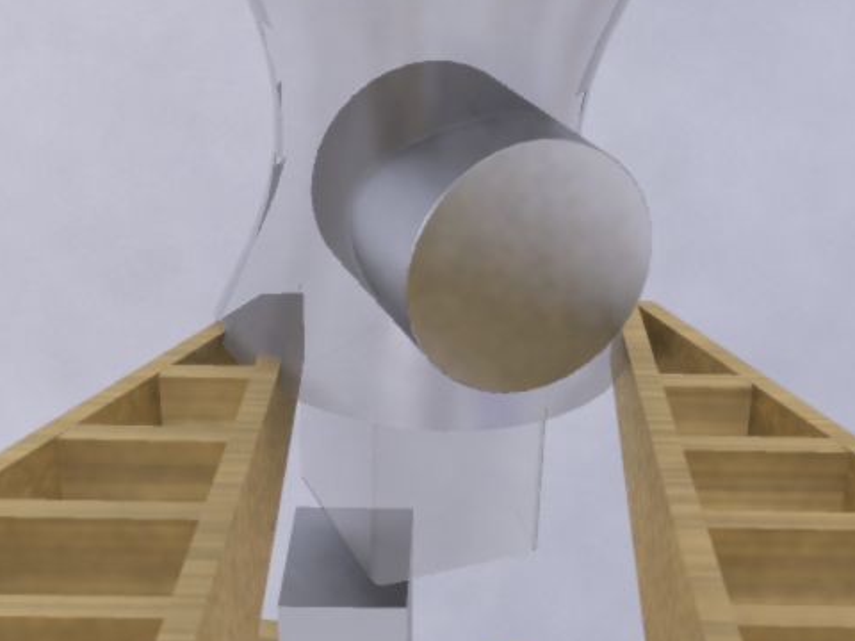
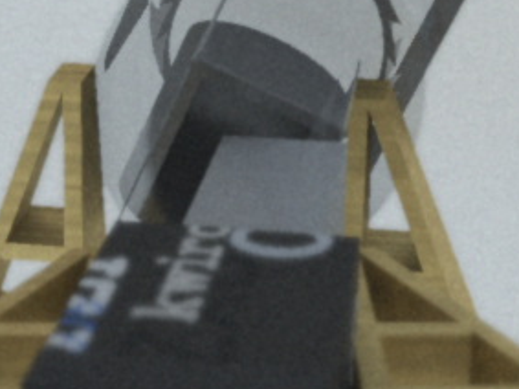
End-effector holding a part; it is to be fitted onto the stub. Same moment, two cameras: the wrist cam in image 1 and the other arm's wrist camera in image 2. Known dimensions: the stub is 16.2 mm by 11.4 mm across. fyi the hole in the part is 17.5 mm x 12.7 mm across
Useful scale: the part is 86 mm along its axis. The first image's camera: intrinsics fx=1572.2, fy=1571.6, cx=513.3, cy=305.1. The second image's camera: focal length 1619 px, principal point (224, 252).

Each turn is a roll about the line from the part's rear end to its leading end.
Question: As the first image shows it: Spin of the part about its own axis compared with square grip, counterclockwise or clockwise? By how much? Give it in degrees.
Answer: counterclockwise, 24°
